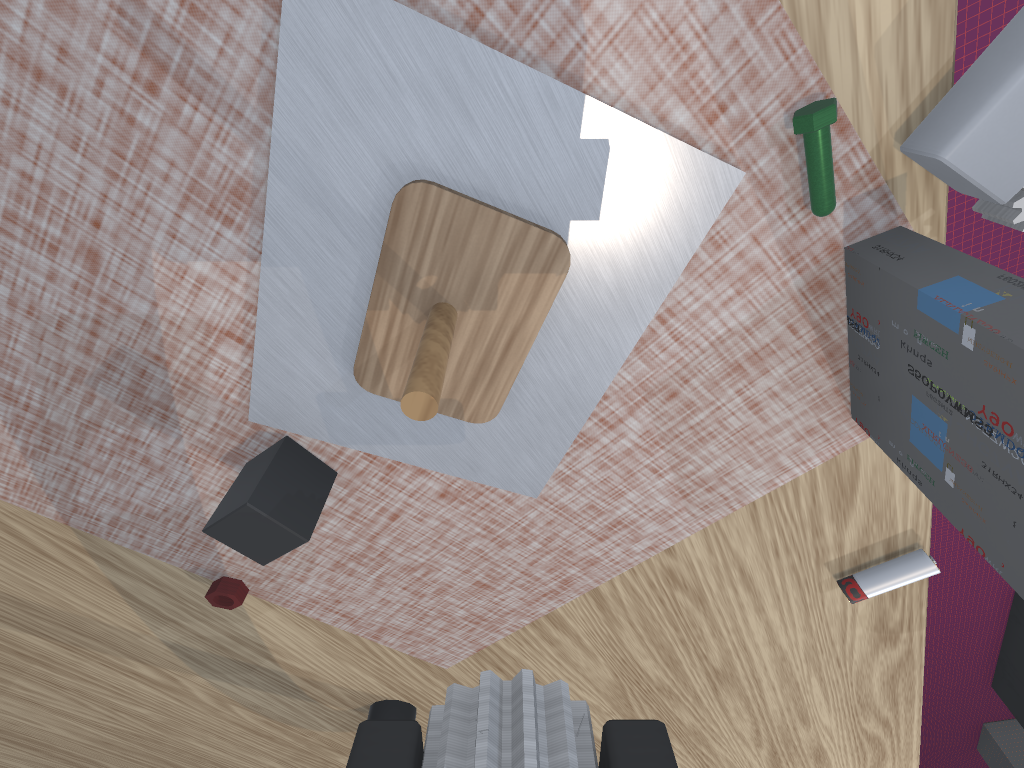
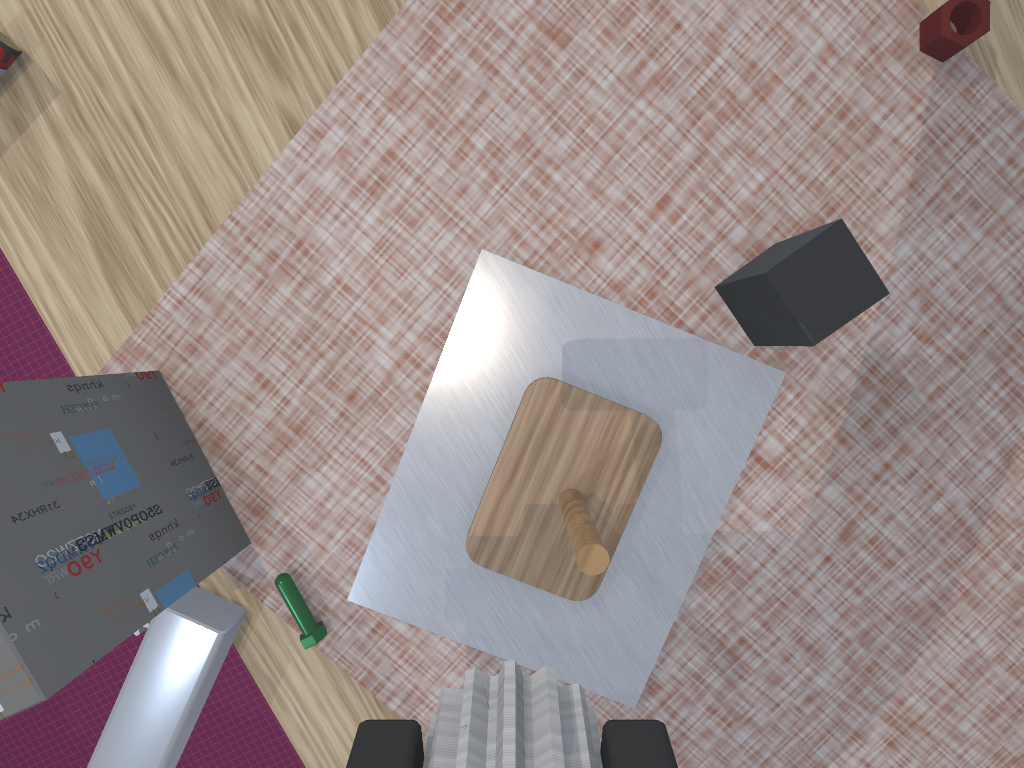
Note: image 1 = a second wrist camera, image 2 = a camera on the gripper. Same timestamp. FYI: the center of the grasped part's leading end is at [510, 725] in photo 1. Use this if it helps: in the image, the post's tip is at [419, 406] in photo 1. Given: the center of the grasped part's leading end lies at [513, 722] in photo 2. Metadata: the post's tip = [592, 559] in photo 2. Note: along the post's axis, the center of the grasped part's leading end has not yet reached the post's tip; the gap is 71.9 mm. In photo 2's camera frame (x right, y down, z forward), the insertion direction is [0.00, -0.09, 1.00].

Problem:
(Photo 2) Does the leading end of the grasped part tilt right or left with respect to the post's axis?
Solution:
right

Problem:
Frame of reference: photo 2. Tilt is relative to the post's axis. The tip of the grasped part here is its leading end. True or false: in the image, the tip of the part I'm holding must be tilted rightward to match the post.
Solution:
False

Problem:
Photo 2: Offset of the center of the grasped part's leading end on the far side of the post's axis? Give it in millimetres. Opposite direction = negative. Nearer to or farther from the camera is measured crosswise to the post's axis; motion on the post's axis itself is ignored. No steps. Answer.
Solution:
-13

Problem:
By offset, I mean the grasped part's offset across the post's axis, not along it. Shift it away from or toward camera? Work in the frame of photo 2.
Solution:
Away

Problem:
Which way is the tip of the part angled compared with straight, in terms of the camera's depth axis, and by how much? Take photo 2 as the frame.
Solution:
Toward the camera, 13.5°

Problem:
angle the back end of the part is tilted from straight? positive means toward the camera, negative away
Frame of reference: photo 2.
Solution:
-13.5°

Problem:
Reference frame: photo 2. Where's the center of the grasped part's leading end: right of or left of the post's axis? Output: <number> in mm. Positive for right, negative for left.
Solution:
-23

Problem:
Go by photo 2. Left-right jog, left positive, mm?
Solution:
-23 mm
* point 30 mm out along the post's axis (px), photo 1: [397, 489]
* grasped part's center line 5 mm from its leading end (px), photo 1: [510, 760]
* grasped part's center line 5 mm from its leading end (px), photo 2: [513, 756]
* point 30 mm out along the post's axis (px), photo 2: [613, 615]
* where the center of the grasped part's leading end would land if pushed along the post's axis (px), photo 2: [512, 534]
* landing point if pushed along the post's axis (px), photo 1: [511, 428]

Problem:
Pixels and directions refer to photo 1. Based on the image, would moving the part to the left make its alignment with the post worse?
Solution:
No

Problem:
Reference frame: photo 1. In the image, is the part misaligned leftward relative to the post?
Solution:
No
